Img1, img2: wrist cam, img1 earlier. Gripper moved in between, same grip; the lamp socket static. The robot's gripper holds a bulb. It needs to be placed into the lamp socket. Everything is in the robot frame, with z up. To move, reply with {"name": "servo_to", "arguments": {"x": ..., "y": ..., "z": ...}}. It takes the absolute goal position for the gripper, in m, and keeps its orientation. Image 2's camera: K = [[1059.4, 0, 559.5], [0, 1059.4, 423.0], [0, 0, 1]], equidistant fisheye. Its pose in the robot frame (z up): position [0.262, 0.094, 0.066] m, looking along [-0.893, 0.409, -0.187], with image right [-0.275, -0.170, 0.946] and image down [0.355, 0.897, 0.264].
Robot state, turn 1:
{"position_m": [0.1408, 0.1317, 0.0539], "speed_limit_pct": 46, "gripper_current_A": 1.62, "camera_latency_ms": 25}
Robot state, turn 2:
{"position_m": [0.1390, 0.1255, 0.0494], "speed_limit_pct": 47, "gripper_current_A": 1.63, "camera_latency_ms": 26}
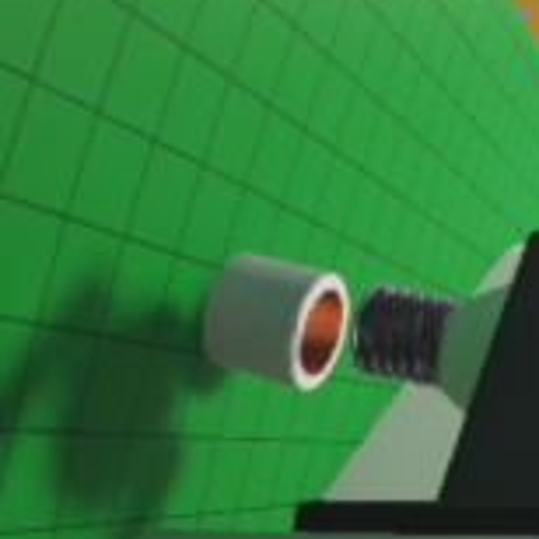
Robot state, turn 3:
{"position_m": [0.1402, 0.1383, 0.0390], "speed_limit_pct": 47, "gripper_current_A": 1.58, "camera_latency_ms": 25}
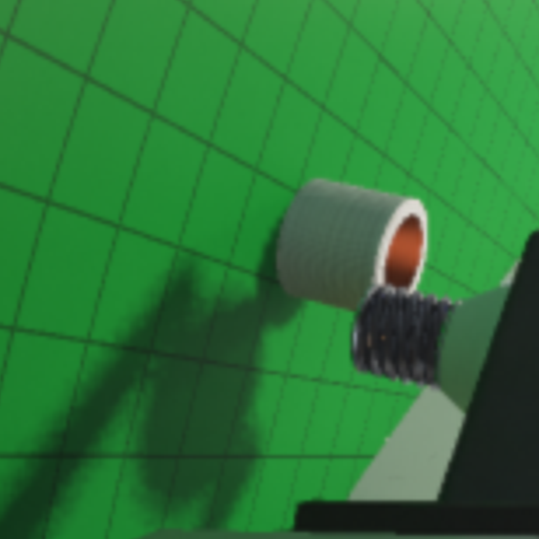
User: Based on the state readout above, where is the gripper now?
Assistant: [0.1402, 0.1383, 0.0390]
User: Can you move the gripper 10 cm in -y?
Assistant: {"name": "servo_to", "arguments": {"x": 0.1402, "y": 0.0383, "z": 0.0390}}
